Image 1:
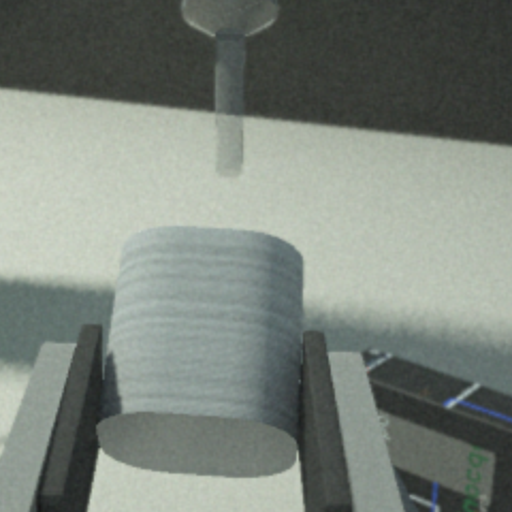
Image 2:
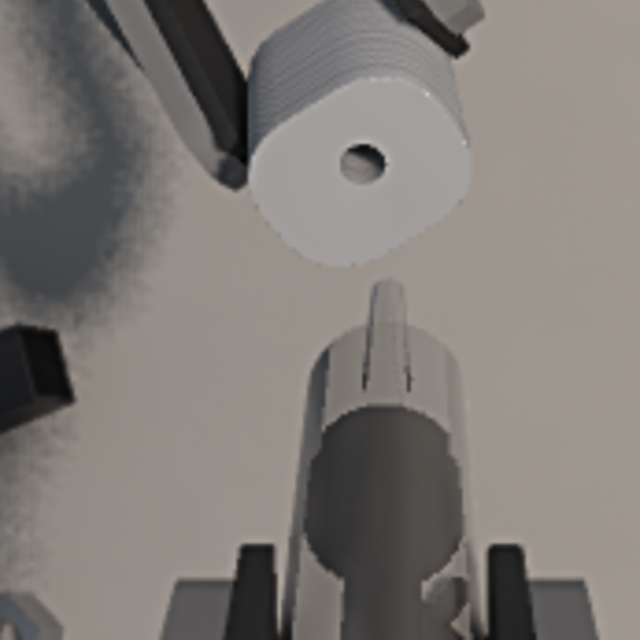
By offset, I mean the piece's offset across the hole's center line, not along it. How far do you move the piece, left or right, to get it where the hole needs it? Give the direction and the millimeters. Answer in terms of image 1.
1.8 mm left
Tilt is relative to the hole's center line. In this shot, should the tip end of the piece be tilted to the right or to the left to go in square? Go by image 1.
It should be tilted to the left.
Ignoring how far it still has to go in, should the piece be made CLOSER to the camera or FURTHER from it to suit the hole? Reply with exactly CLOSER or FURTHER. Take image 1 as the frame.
CLOSER
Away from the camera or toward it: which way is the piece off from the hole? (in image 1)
away
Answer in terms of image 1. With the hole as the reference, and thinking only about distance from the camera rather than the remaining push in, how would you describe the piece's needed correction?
Closer to the camera
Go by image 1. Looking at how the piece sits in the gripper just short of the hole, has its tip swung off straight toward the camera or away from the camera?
Its tip has swung 13° away from the camera.
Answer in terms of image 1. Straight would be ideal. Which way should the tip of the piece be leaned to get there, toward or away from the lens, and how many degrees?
Toward the lens, 13°
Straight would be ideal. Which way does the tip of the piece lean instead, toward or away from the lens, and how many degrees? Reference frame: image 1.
Away from the lens, 13°
